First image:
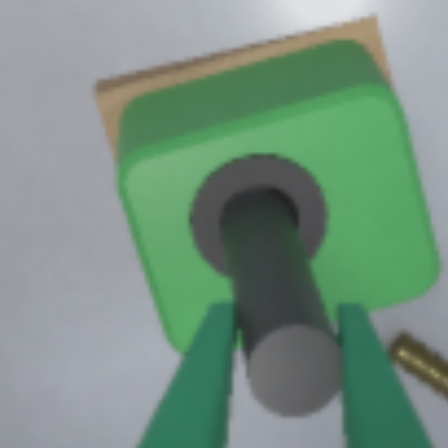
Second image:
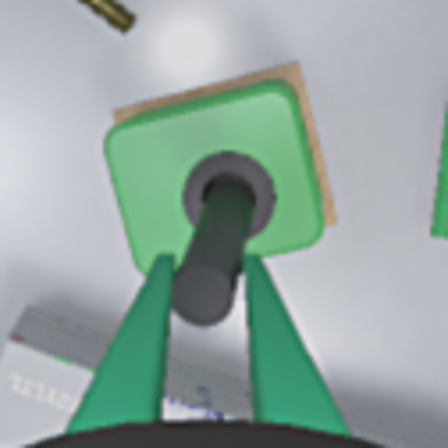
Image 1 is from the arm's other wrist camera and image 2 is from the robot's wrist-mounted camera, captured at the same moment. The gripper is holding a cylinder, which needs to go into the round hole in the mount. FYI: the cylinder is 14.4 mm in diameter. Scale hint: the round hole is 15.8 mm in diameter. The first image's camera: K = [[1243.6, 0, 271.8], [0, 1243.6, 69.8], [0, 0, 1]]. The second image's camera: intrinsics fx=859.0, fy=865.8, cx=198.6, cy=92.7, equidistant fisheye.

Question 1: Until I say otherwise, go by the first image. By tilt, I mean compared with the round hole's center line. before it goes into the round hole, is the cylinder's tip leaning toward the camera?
no

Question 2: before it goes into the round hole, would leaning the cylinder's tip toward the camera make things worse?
no
